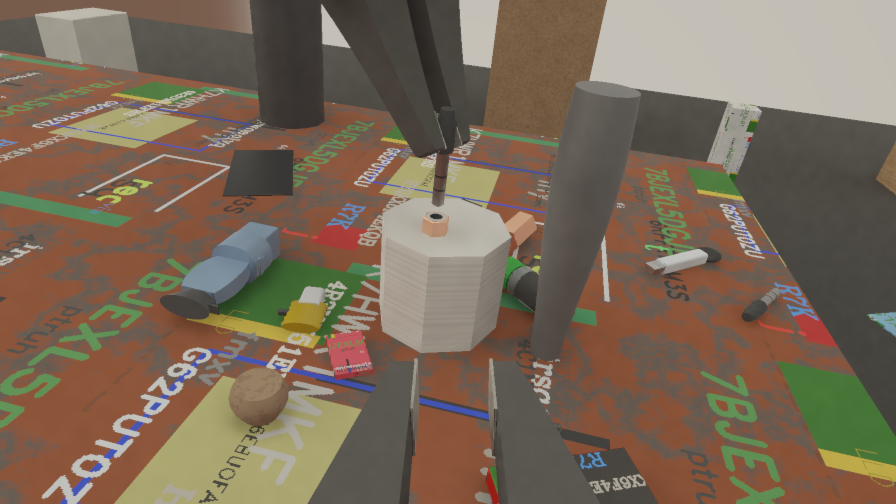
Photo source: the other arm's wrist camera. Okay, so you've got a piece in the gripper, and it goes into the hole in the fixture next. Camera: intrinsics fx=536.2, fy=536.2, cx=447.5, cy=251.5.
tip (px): (437, 204)
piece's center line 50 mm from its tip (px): (448, 109)
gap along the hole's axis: 0.68 cm
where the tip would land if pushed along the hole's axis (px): (436, 216)
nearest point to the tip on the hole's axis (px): (437, 204)
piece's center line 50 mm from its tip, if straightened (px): (446, 107)
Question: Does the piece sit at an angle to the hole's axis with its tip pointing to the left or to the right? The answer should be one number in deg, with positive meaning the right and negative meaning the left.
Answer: -1
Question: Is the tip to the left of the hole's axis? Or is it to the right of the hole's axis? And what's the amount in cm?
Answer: right, 0.01 cm
